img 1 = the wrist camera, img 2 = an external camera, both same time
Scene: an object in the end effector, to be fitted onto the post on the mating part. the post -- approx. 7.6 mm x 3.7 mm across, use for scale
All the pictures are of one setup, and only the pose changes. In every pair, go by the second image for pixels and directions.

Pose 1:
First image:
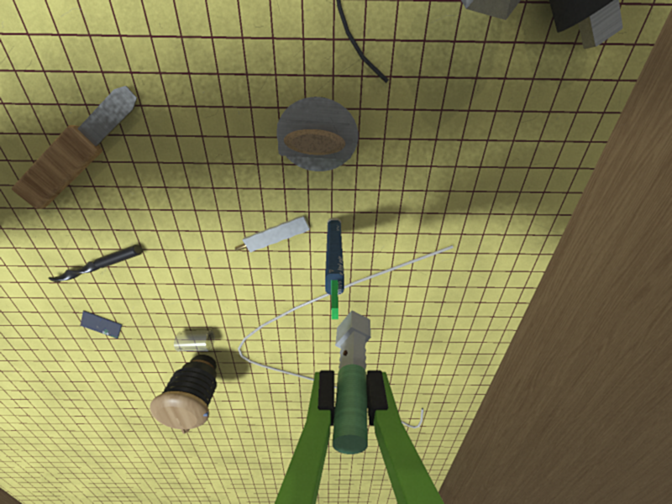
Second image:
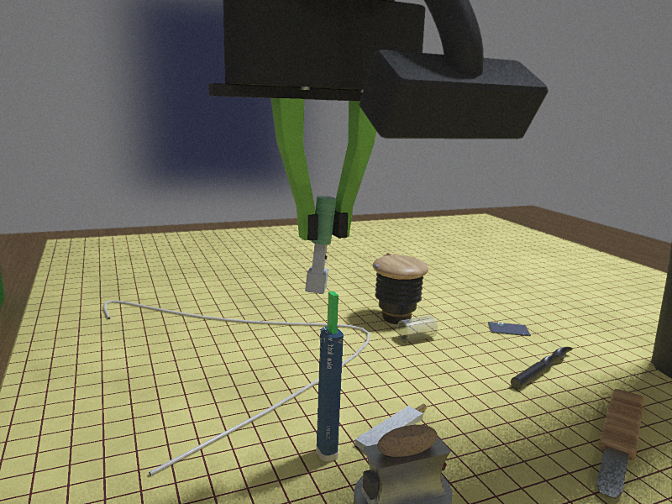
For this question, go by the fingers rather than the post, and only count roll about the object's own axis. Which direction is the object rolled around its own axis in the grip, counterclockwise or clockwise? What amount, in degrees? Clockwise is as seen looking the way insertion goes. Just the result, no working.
30° clockwise

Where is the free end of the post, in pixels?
[333, 293]

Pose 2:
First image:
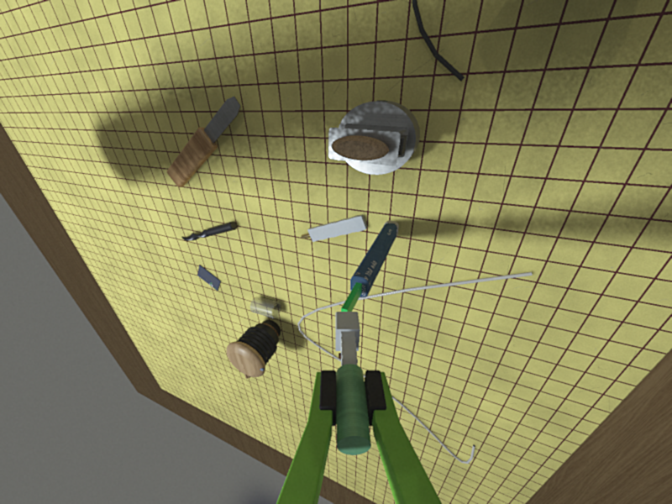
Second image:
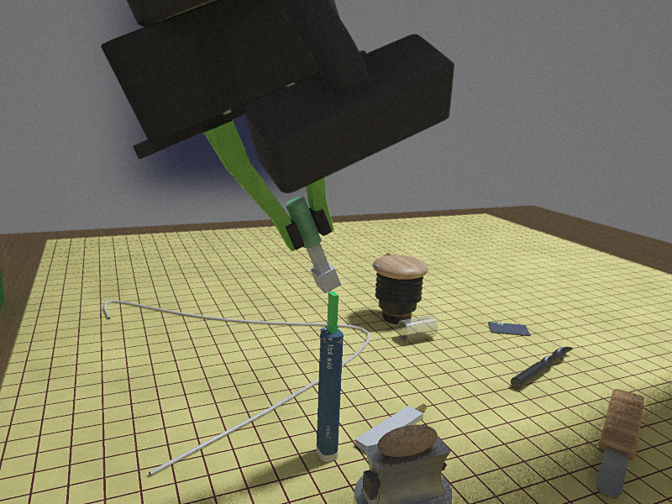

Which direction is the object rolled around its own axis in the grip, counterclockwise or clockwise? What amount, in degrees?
0°

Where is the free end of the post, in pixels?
[333, 293]

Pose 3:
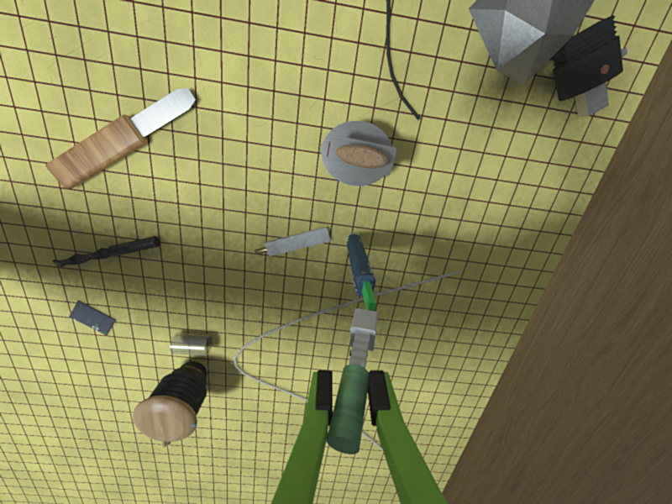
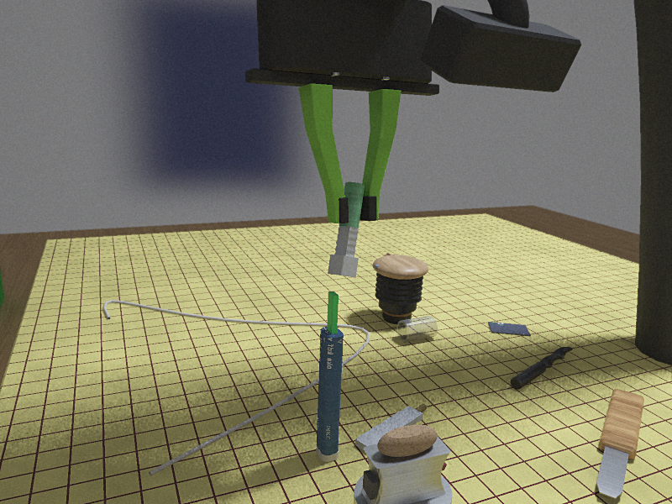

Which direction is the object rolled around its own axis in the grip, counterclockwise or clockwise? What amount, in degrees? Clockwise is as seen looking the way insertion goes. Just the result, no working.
2° counterclockwise

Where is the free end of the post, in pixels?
[333, 293]

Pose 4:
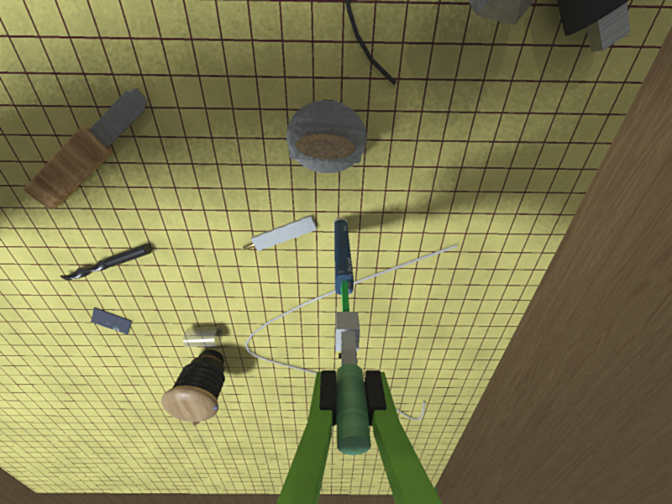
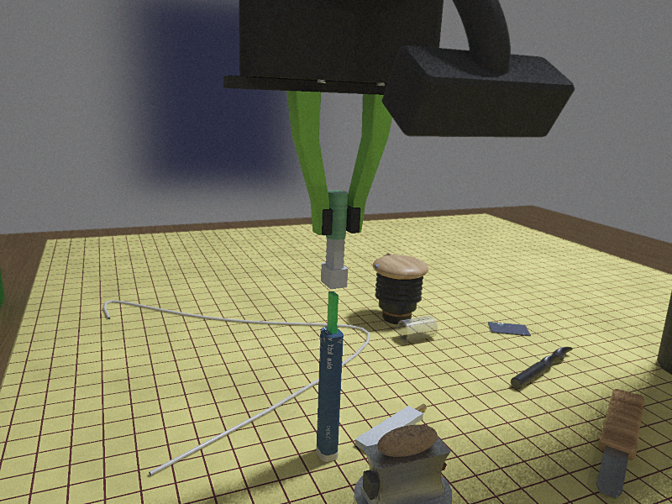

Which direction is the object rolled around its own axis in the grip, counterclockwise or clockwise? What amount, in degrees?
0°

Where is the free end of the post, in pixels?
[333, 293]

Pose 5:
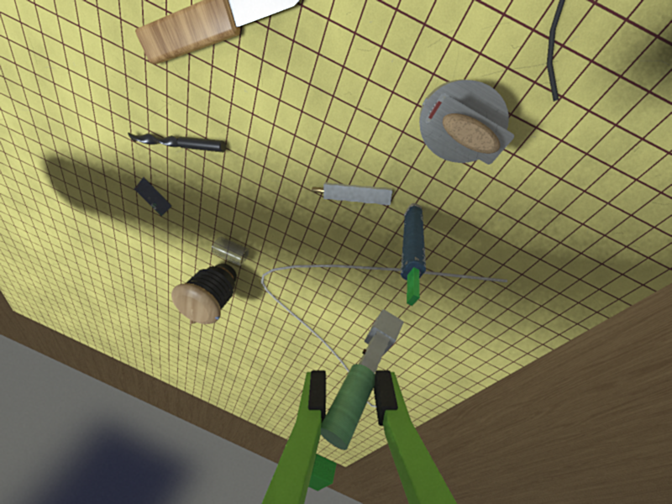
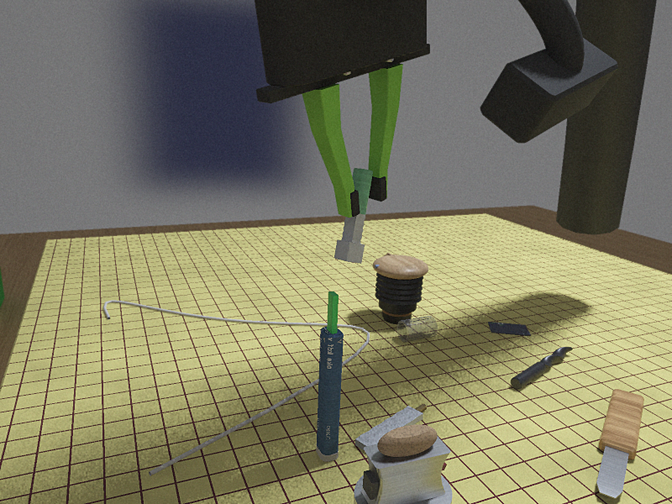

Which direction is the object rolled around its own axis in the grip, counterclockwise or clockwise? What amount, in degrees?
14° clockwise

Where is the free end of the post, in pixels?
[333, 293]

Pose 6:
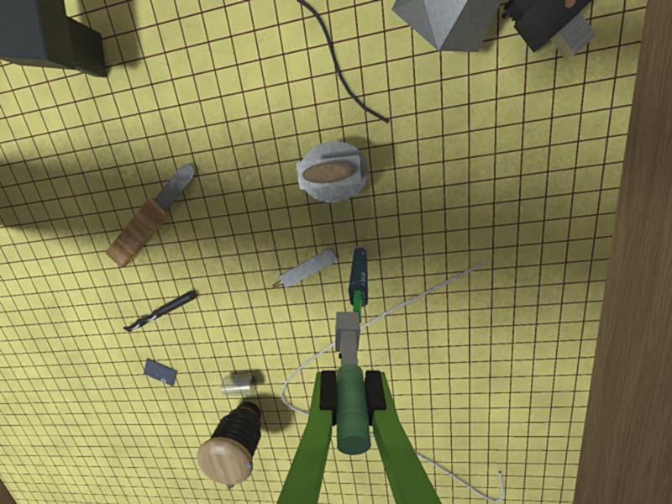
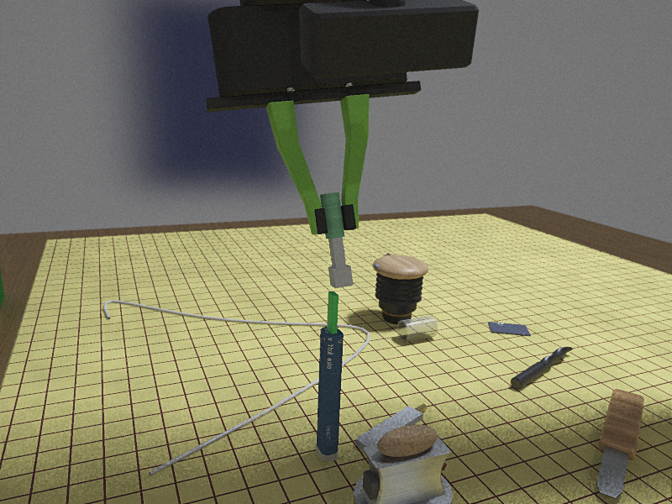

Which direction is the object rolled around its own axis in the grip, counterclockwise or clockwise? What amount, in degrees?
2° clockwise

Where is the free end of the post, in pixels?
[333, 293]
